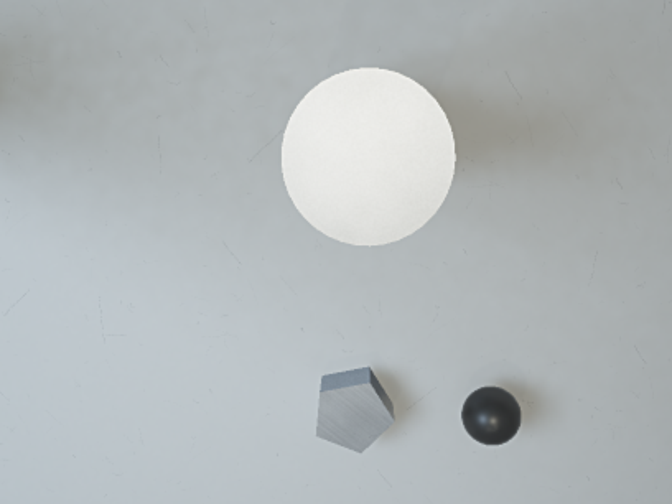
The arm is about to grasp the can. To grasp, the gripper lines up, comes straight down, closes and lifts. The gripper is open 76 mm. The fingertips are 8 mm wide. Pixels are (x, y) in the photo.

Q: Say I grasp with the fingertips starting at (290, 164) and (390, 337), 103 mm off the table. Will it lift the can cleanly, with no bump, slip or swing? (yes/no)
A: no
